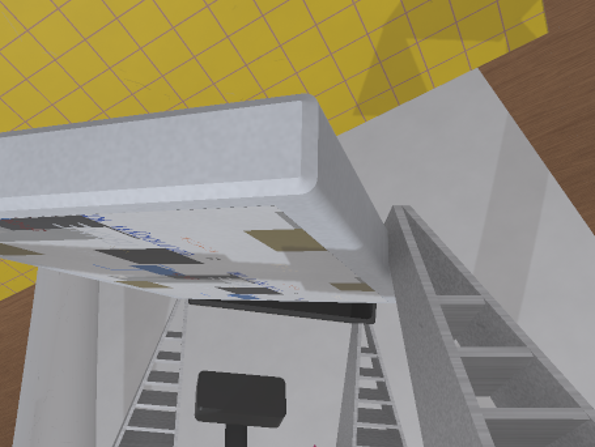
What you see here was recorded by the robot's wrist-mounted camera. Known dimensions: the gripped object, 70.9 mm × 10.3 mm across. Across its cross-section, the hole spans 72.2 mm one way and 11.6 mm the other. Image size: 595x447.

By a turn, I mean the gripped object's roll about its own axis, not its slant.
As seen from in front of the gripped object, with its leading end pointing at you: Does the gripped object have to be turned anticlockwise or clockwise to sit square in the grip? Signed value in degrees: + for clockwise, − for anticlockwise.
4
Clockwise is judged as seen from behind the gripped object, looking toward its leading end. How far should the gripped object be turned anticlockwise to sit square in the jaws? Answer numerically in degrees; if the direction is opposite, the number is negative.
4
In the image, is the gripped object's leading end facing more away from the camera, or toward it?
away
